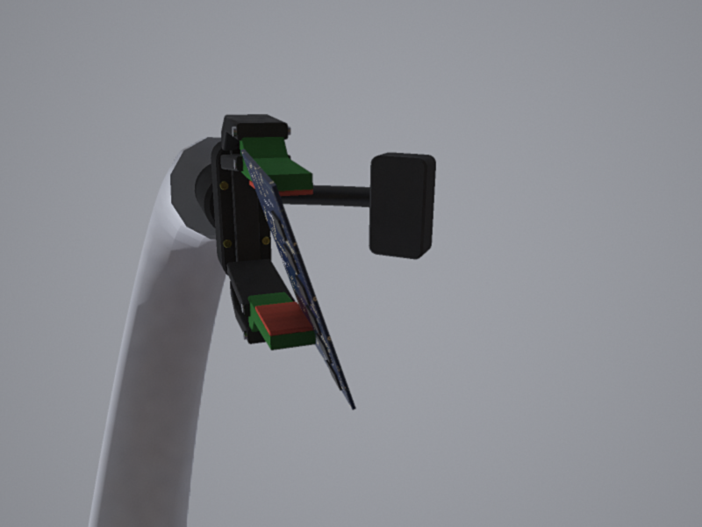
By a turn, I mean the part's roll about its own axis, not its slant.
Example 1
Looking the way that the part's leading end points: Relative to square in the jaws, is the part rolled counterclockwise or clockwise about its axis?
clockwise

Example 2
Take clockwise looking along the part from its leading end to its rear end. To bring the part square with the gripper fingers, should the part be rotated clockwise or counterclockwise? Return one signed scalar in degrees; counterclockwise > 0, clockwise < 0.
-19

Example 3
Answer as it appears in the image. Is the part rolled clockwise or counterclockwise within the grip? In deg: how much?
counterclockwise, 19 deg

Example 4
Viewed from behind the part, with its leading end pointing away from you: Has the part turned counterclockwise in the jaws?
no
